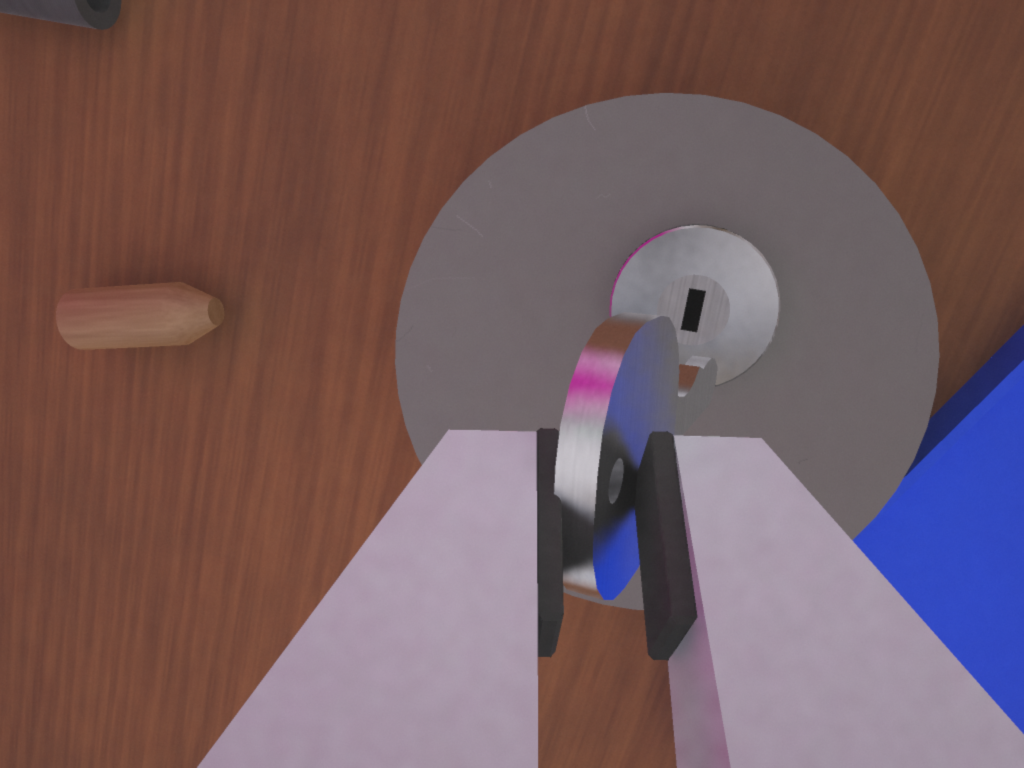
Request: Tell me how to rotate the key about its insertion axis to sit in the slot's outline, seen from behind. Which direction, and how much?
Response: Clockwise, 6 degrees

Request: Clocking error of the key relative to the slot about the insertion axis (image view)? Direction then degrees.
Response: CCW 6 deg

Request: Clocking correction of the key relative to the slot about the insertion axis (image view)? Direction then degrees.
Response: CW 6 deg

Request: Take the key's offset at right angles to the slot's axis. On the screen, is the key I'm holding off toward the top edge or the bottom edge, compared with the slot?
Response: bottom

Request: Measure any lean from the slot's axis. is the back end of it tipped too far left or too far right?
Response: left

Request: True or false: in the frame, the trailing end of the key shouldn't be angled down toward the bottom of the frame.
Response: False
